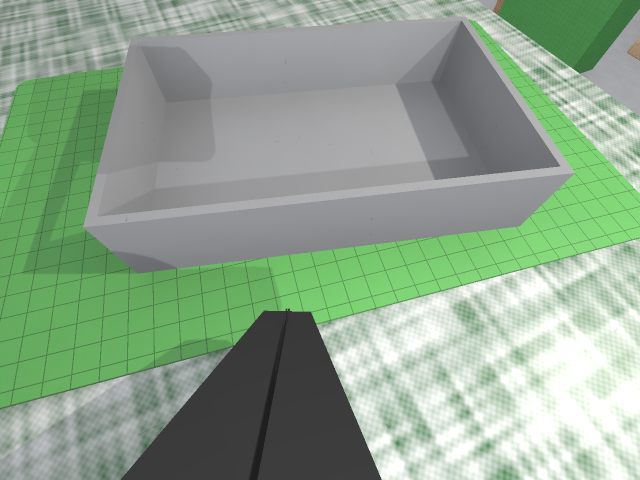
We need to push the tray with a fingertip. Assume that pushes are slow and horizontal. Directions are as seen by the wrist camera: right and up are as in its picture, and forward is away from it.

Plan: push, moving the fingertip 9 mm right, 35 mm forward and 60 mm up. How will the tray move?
It slides along with almost no turn.
